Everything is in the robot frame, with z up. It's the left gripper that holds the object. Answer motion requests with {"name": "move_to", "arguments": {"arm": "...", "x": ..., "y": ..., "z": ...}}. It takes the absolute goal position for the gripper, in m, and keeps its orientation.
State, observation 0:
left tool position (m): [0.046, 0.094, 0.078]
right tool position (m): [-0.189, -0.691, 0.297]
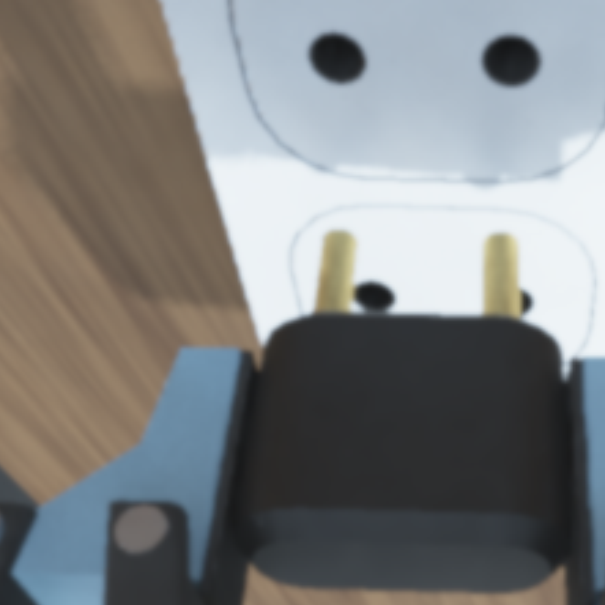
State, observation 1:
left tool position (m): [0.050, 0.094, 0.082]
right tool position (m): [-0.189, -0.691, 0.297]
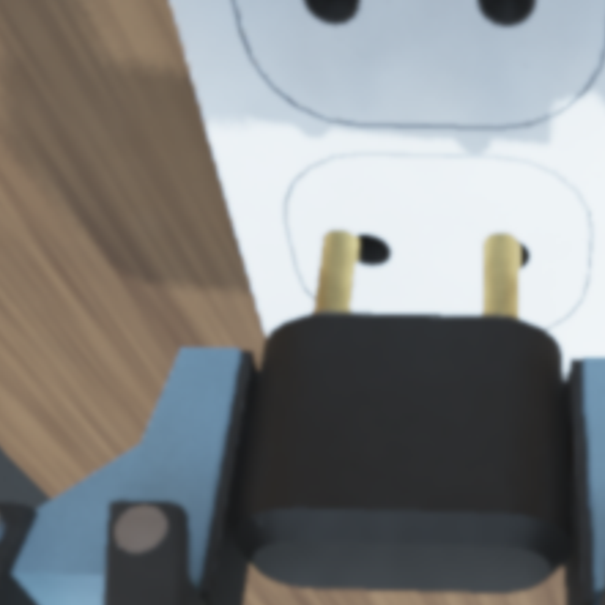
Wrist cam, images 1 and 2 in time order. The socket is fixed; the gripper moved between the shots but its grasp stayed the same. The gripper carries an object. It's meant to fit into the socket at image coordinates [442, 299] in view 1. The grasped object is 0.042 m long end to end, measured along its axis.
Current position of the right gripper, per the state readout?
[-0.189, -0.691, 0.297]
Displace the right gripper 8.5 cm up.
{"name": "move_to", "arguments": {"arm": "right", "x": -0.189, "y": -0.691, "z": 0.382}}
